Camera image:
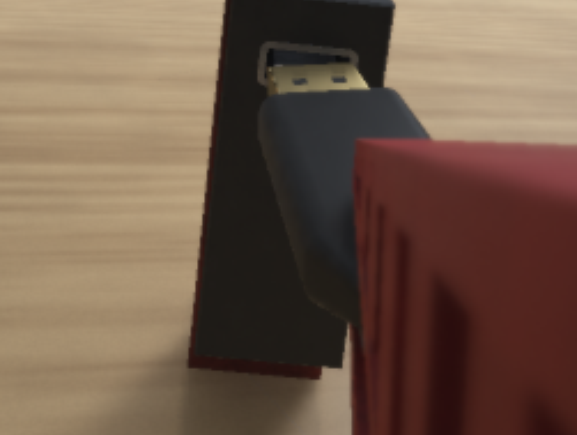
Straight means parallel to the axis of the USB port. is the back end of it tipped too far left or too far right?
right
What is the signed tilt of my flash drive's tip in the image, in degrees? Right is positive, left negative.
-6.8°
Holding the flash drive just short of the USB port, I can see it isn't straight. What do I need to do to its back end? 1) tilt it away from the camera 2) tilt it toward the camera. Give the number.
2
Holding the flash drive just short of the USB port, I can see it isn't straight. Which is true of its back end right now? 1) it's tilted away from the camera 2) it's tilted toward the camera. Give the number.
1
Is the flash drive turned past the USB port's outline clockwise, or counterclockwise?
counterclockwise
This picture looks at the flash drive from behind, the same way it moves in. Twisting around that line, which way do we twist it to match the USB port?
Clockwise.
